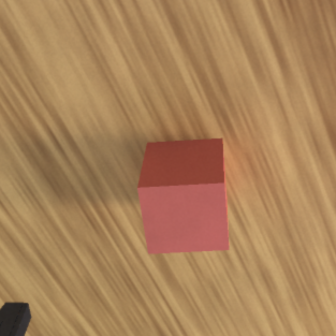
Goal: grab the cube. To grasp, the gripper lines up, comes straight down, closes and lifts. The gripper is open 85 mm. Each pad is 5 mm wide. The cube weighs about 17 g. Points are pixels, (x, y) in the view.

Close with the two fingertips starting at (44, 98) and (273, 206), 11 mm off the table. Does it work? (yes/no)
no
